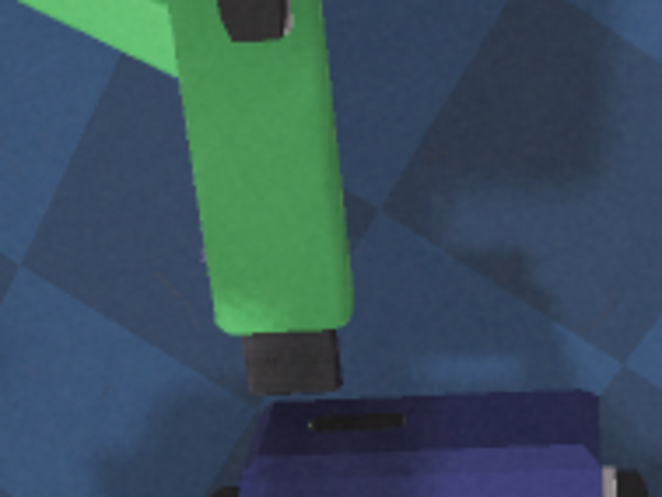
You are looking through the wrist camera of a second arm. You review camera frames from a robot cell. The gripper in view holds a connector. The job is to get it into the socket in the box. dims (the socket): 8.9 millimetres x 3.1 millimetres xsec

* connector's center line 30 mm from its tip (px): (253, 59)
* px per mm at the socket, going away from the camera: 5.2
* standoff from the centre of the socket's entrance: 4.2 mm
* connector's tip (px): (296, 389)
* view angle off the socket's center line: 62°
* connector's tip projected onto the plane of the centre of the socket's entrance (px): (301, 430)
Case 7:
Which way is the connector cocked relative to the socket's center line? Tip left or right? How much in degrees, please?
0°
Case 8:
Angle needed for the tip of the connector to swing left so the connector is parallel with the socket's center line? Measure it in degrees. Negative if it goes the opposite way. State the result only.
0
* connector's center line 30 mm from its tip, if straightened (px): (253, 59)
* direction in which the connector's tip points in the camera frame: [0.04, 0.89, 0.45]
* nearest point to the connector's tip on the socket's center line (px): (353, 381)
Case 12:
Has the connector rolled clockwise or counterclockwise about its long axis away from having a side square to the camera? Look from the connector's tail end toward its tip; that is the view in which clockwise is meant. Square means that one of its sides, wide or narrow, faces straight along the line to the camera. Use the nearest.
clockwise
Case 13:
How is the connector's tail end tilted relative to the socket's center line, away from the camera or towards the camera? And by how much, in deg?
0°
